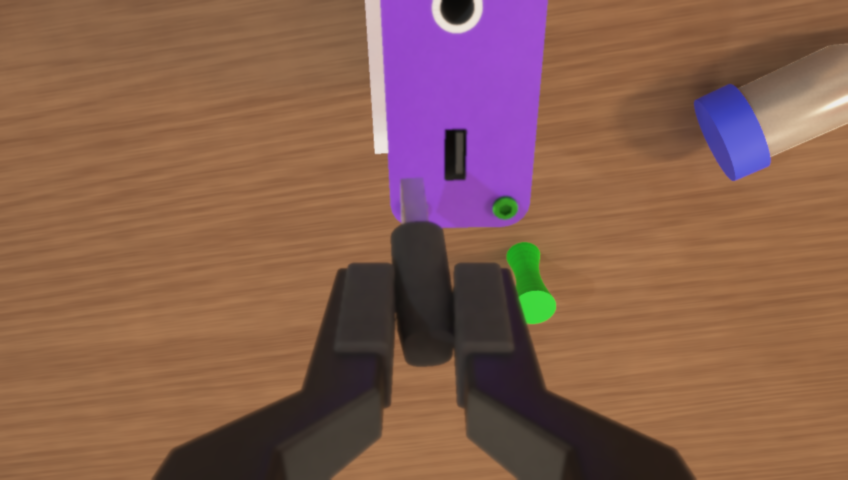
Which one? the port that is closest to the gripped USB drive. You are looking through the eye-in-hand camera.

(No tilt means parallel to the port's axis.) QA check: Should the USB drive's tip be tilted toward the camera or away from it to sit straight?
The tip should be tilted 16.1° away from the camera.

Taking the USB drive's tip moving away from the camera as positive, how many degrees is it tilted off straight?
-16.1°

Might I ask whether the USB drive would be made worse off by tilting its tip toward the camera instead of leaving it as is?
Yes

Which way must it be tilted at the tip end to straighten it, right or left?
right

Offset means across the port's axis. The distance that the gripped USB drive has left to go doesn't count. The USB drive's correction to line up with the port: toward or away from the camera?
Toward

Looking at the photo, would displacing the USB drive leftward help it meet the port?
No

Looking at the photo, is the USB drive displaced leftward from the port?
Yes
